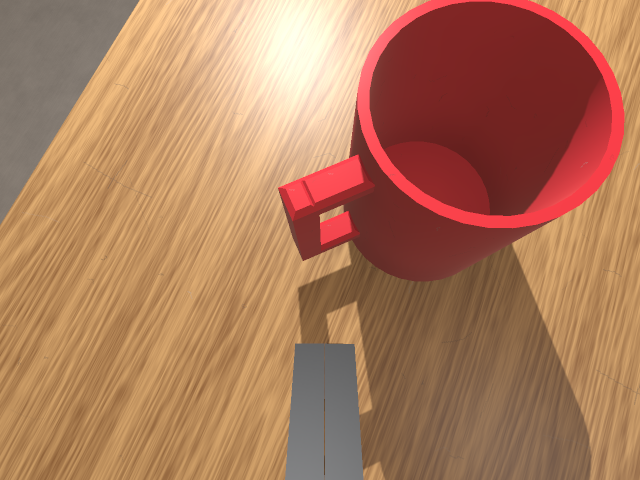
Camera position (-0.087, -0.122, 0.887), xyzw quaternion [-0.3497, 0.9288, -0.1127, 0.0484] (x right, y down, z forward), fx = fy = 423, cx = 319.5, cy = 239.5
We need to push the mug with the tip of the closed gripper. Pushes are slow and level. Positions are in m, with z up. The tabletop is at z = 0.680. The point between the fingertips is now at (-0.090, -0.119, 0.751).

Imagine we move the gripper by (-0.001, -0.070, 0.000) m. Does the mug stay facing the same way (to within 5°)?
No.
